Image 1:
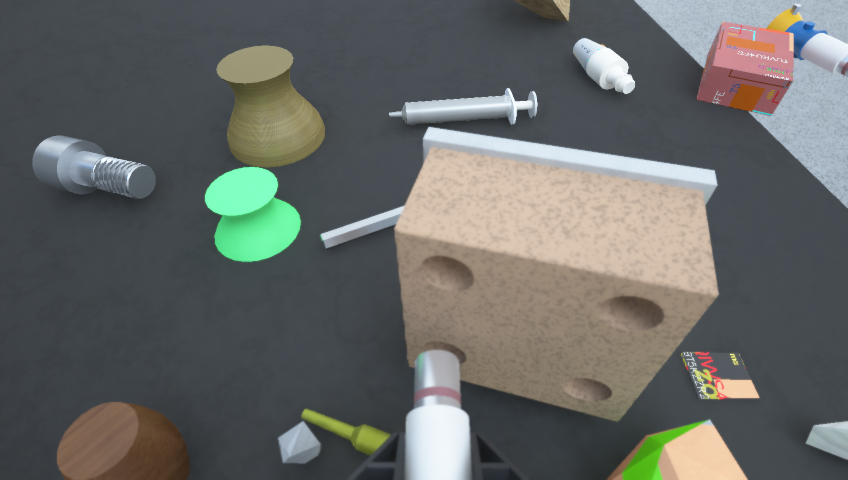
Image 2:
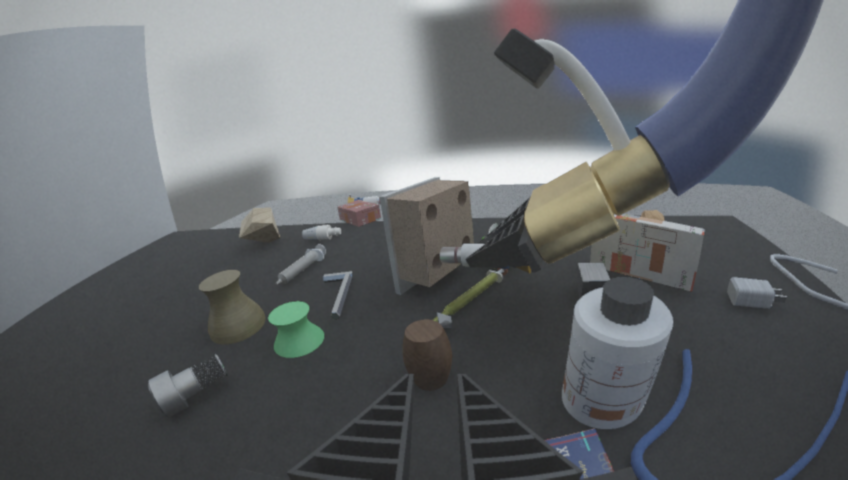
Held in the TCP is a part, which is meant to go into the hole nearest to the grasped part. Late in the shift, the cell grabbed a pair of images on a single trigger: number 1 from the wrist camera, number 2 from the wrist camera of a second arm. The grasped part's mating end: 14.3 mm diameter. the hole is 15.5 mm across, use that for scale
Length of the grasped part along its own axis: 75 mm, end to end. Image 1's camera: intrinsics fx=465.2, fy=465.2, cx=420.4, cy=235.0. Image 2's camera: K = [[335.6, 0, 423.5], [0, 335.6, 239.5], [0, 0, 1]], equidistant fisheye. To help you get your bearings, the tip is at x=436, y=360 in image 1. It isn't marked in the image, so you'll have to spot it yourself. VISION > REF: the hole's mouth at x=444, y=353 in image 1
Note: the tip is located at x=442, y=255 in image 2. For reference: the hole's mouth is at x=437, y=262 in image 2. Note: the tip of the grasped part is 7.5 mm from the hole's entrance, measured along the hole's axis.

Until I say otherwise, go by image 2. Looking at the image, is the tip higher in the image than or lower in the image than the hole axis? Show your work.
Tip at x=442, y=255, hole at x=437, y=262
Gap along the axis ≈ 7.5 mm
Pushed straight in, it lands at x=435, y=254
Its miss has a component of 7.6 px up in the image
Scale that way ≈ 1.13 px/mm
Offset = 7.6 / 1.13 = 6.7 mm
Answer: Higher

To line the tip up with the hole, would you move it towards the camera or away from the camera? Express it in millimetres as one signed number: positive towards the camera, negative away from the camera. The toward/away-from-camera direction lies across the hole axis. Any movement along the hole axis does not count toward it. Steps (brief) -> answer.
Image 2: tip at x=442, y=255, hole at x=437, y=262
Image 1: tip at x=436, y=360, hole at x=444, y=353
Let g be the gap along the axis, d the offset away from image 2's camera, and s the offset downward in image 2
s ≈ -6.8 mm
In image 2 it looks 3.3 mm out along the axis: 0.82 g + 0.57 d + 0.01 s = 3.3
In image 1 it looks -1.8 mm across the axis (right is positive): 0.92 d - 0.39 s = -1.8
Solving: g = 7.5 mm, d = -4.8 mm
Answer: -4.8

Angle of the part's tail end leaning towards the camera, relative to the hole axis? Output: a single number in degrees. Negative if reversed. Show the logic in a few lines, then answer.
Tip at x=442, y=255
20 mm back along its center line: x=464, y=255
If it were straight, that would be at x=462, y=259
The difference has a component of 2.5 px away from the camera
At about 0.61 px/mm, that's 2.5 / 0.61 = 4.1 mm
Its tail end leans asin(4.1 / 20) = 12° that way, so its tip points towards the camera
Answer: -12

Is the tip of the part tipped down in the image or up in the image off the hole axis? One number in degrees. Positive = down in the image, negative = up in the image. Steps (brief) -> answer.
Tip at x=442, y=255
20 mm back along its center line: x=464, y=255
If it were straight, that would be at x=462, y=259
The difference has a component of 4.5 px up in the image
At about 1.19 px/mm, that's 4.5 / 1.19 = 3.8 mm
Its tail end leans asin(3.8 / 20) = 11° that way, so its tip points down in the image
Answer: 11
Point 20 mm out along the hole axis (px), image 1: x=429, y=407
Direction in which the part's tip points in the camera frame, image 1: [0.01, -0.70, 0.71]
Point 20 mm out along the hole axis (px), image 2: x=456, y=266
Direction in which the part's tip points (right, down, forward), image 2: [-0.91, 0.02, 0.42]
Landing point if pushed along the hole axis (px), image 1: x=442, y=341
